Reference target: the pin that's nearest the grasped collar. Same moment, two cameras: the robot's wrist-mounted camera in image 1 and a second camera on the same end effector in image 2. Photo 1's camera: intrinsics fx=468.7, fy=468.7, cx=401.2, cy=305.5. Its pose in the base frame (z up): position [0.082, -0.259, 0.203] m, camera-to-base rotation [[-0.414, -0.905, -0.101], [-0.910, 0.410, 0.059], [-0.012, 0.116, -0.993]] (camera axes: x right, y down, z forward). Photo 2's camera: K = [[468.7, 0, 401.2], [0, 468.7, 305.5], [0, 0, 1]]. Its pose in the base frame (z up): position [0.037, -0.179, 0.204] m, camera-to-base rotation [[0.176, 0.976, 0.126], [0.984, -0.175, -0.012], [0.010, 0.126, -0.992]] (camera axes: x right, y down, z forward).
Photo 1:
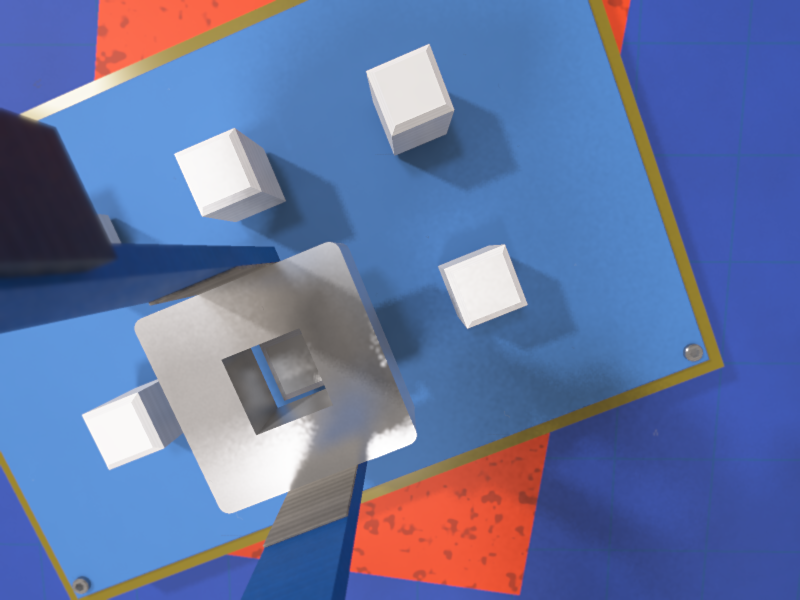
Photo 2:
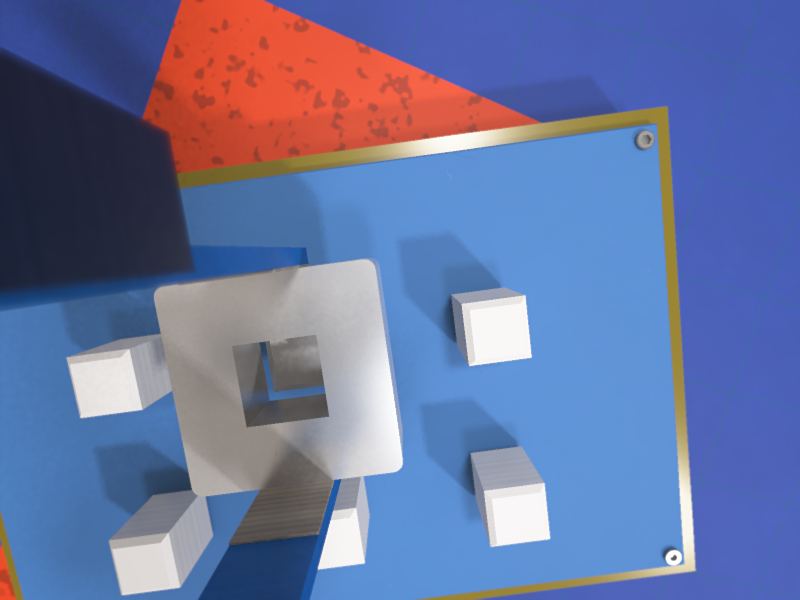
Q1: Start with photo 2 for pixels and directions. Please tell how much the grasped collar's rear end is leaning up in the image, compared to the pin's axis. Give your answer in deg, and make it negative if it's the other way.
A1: 0
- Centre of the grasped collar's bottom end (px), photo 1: x=296, y=362
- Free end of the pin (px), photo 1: x=299, y=362
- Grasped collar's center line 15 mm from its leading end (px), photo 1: x=283, y=375
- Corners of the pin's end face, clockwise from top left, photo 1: x=265, y=348, x=312, y=329, x=332, y=376, x=285, y=394
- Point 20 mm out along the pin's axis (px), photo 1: x=281, y=380
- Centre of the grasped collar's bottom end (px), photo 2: x=299, y=361
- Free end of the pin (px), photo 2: x=298, y=359
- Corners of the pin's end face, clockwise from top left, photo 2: x=269, y=337, x=320, y=330, x=328, y=380, x=277, y=387
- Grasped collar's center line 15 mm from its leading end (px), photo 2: x=287, y=374
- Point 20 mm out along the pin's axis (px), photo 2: x=283, y=377
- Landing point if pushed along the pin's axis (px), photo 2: x=300, y=360
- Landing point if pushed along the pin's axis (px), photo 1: x=297, y=361
